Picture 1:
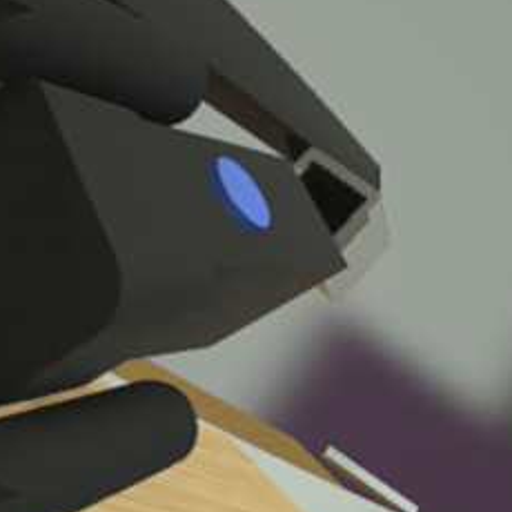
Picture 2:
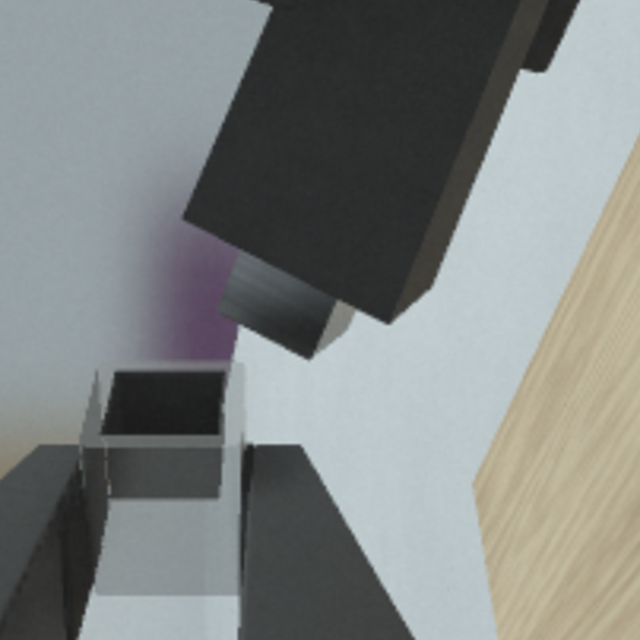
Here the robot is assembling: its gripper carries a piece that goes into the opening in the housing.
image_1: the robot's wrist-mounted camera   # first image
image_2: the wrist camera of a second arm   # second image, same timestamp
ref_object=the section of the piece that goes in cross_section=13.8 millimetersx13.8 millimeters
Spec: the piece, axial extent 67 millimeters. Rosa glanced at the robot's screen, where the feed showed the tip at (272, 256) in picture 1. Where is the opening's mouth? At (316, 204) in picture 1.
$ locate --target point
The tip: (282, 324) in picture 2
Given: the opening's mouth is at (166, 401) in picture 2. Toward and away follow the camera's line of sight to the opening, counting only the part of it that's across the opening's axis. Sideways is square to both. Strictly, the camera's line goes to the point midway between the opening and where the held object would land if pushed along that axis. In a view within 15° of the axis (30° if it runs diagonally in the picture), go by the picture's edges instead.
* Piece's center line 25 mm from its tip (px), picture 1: (205, 254)
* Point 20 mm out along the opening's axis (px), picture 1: (295, 154)
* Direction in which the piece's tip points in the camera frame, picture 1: [0.49, -0.03, 0.87]
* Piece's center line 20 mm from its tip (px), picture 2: (339, 187)
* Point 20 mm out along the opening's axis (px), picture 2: (158, 265)
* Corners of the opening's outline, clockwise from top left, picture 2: (118, 372), (222, 372), (217, 433), (104, 433)
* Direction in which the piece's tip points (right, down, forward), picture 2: [-0.36, 0.87, 0.34]
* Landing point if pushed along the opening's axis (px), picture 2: (282, 382)
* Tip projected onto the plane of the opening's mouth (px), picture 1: (283, 273)
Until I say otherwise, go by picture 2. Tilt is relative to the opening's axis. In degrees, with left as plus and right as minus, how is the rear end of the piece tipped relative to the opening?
-21°
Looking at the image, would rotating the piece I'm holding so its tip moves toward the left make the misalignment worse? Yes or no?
Yes
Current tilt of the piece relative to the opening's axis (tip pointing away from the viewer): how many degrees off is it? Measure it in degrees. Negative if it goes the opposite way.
-5
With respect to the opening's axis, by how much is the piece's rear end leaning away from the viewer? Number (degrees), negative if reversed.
5
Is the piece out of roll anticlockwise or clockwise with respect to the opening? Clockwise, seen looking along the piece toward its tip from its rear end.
Clockwise
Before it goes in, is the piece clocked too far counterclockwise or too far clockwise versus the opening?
clockwise
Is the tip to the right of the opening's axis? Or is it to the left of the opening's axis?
Right
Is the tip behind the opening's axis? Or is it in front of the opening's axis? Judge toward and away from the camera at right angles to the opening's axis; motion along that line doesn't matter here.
Behind
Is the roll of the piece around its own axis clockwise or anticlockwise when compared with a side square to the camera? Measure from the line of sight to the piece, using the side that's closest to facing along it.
Clockwise
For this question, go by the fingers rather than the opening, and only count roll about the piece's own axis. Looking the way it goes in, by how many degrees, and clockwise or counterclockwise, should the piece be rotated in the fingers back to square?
It should be rotated 31° clockwise back to square.
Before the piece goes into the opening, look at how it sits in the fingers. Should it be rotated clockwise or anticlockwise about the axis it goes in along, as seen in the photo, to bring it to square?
It should be rotated clockwise.
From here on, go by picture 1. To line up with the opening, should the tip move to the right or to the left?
Right
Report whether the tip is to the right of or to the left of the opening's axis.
Left
